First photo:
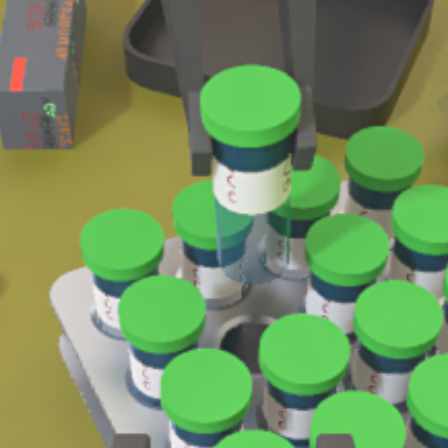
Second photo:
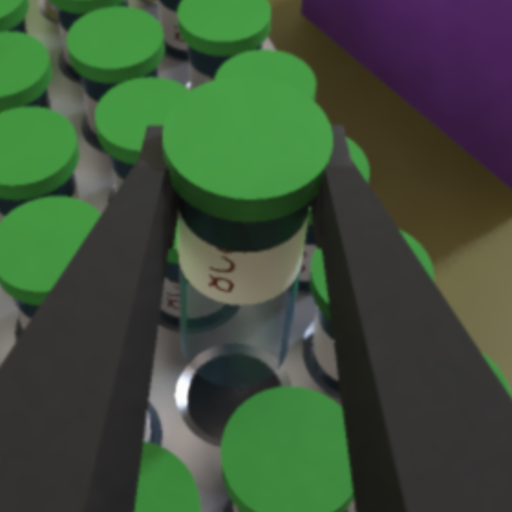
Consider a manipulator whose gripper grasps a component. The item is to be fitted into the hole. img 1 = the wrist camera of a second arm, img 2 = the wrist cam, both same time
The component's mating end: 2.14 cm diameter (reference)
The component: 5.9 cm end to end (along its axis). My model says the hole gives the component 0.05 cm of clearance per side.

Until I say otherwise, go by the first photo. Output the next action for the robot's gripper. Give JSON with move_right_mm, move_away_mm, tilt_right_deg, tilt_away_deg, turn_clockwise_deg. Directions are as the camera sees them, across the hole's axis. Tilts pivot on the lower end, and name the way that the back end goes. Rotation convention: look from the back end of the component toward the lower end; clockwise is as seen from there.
{"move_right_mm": 1.1, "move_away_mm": -6.1, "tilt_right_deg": 2, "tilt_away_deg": 0, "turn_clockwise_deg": 0}

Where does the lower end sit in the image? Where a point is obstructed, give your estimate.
x=253, y=260

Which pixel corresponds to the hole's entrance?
x=254, y=345

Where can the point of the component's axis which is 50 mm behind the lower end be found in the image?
x=250, y=124

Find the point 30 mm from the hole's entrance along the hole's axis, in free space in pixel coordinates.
x=256, y=281

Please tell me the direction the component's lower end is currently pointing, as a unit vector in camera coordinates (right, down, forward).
[0.03, 0.55, 0.83]

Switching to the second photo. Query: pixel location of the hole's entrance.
x=234, y=393

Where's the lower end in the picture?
x=234, y=340

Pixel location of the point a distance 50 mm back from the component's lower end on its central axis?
x=245, y=171

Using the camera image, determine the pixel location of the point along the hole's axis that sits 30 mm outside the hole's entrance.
x=233, y=321

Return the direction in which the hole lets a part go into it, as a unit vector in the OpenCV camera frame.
[0.00, 0.69, 0.73]

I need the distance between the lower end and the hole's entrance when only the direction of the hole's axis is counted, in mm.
32.6 mm

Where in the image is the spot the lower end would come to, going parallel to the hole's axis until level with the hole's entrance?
x=236, y=418

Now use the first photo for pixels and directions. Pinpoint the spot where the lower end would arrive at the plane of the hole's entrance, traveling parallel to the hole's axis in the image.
x=251, y=330
